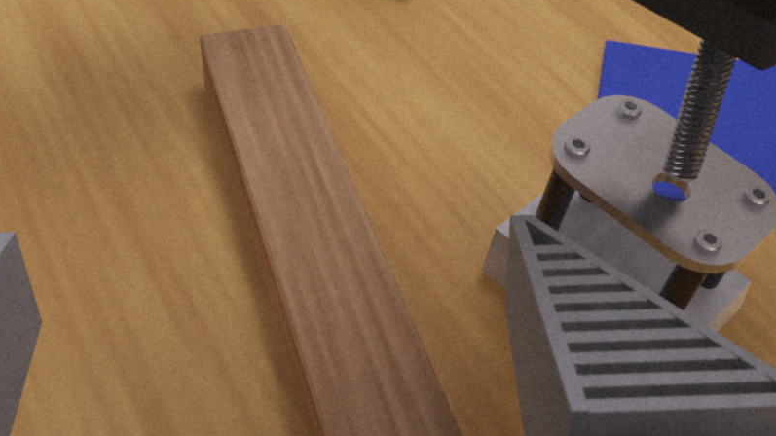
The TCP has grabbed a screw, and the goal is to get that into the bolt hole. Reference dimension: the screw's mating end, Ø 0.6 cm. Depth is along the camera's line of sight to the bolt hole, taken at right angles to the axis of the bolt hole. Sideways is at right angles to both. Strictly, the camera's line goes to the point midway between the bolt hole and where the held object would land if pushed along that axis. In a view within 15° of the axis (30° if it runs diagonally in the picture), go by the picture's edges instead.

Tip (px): (679, 173)
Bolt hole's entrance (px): (671, 187)
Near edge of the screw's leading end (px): (675, 180)
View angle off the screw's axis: 63°
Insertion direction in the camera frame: [-0.14, 0.64, 0.76]
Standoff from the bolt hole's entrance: 3 mm
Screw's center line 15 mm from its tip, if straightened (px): (716, 104)
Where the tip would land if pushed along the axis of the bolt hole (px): (672, 187)
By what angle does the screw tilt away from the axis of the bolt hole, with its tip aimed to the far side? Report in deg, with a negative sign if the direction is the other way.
-13
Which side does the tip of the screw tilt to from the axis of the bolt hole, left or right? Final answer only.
Right
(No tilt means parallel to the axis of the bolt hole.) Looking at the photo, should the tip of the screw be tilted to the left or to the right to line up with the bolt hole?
To the left.
